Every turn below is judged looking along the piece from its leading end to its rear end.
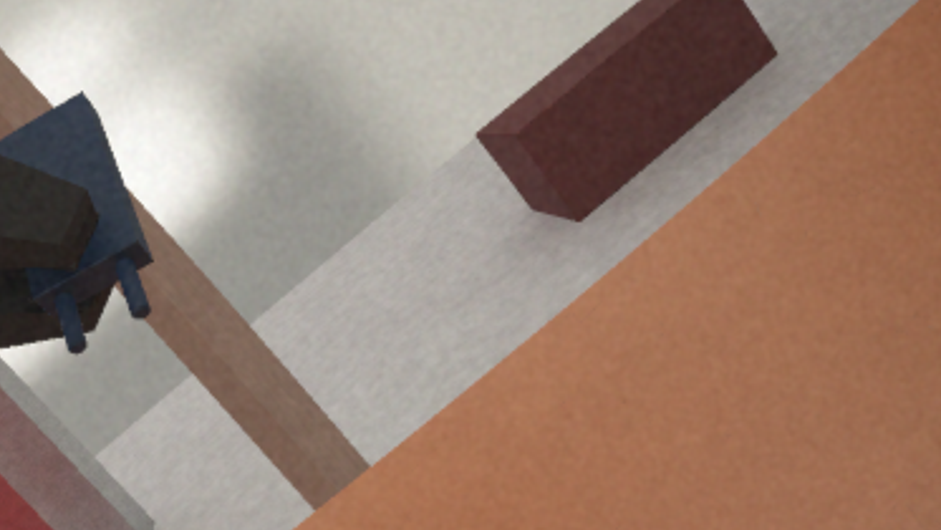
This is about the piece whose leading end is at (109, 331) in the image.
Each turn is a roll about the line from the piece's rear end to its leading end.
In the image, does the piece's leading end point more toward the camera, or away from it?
toward
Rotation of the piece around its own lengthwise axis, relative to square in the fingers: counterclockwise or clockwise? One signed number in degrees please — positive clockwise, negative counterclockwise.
-15
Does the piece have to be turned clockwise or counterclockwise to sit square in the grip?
clockwise
